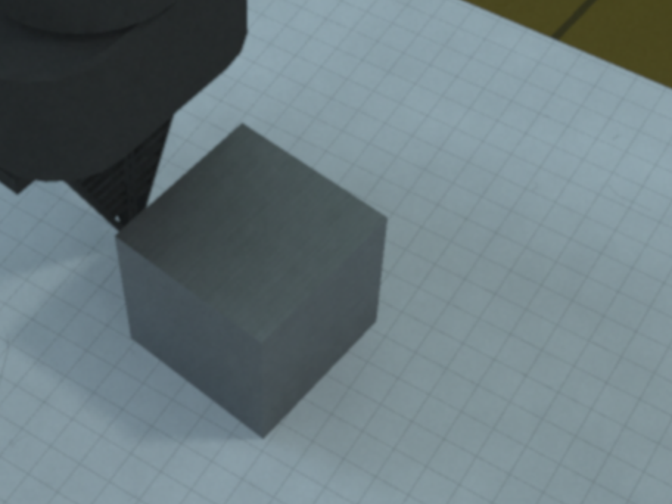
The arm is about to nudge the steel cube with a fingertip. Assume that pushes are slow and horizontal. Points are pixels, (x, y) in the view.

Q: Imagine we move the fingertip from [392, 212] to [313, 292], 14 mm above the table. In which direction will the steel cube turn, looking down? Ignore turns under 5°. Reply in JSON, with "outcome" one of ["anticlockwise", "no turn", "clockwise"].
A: {"outcome": "clockwise"}
